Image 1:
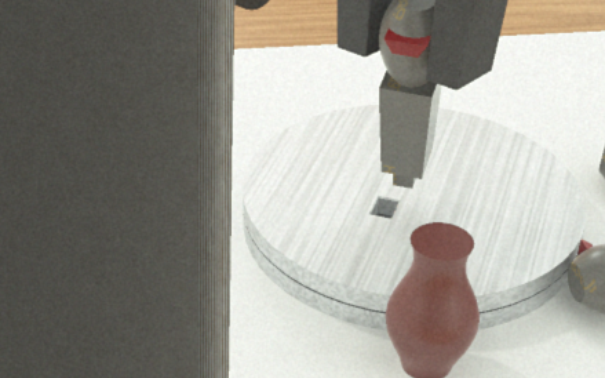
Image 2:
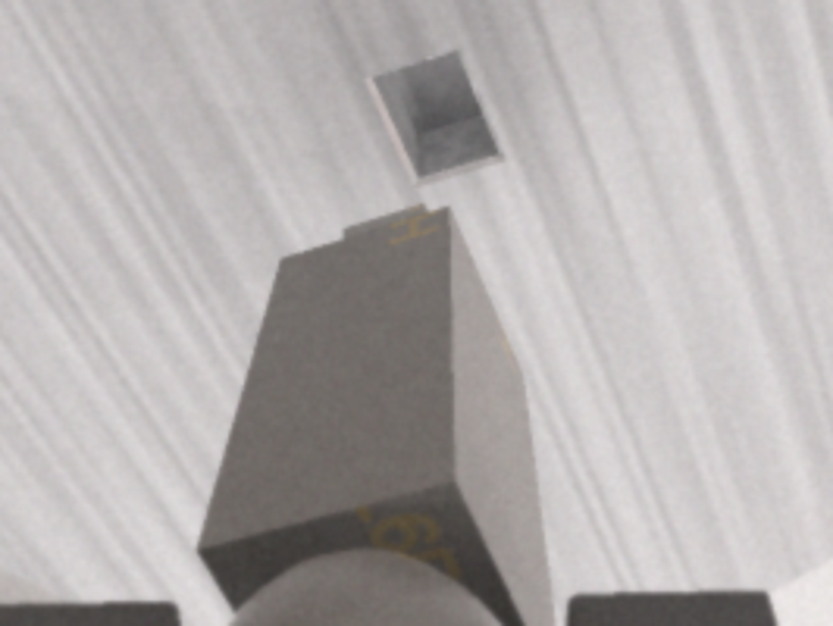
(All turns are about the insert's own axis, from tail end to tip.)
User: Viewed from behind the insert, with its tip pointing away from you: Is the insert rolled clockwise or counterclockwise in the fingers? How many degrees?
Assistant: 21° counterclockwise
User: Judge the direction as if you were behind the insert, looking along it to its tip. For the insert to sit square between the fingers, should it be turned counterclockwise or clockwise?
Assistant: clockwise
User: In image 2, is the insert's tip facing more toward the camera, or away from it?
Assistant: away
